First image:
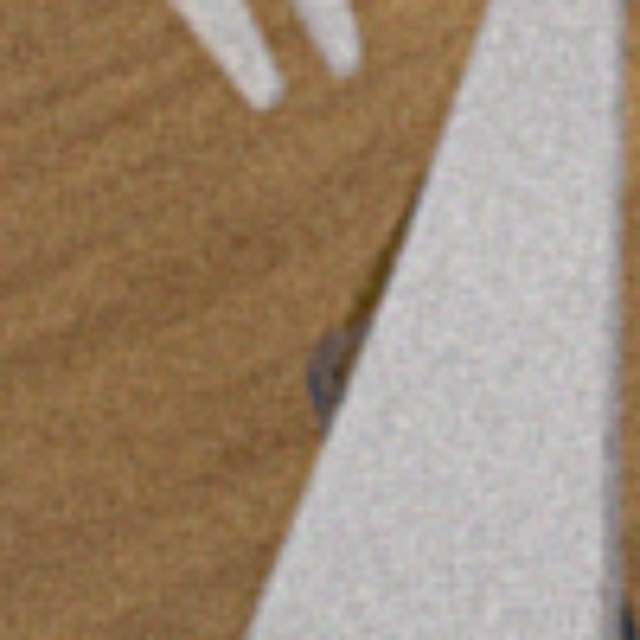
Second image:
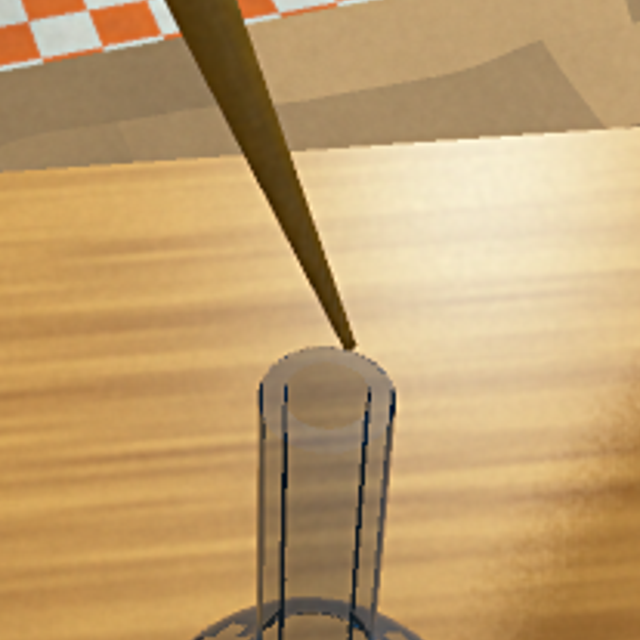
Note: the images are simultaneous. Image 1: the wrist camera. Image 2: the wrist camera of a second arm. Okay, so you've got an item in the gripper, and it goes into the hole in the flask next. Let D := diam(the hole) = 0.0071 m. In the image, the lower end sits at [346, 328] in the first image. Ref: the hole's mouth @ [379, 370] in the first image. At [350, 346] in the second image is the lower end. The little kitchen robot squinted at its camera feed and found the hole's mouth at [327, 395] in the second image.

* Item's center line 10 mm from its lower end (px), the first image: [389, 268]
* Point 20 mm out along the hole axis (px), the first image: [348, 232]
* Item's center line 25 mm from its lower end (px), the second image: [237, 83]
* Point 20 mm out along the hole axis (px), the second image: [335, 221]
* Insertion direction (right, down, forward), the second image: [-0.01, 0.73, 0.69]
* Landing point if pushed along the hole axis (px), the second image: [346, 401]
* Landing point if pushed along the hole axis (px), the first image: [356, 372]
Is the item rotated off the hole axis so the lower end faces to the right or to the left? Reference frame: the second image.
Right
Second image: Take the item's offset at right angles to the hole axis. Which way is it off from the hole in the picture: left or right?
Right
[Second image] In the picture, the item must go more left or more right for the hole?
More left
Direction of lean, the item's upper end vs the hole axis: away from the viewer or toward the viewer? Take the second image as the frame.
Away
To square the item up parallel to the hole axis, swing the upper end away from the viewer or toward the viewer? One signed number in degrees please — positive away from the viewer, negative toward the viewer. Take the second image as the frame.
-12
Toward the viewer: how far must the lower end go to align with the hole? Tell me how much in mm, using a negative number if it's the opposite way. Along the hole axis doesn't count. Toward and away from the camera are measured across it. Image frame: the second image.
-0.5
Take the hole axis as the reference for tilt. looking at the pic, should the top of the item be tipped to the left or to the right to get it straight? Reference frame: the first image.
left
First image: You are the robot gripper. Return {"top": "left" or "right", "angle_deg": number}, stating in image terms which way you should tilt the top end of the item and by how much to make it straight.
{"top": "left", "angle_deg": 24}
